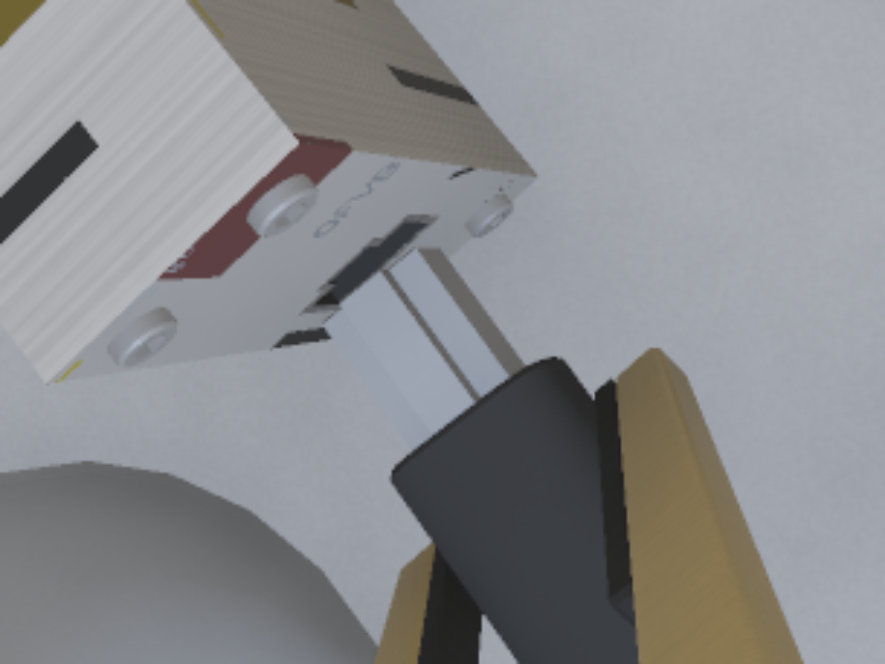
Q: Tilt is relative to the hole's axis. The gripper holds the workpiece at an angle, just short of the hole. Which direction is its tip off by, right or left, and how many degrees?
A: Right, 3 degrees
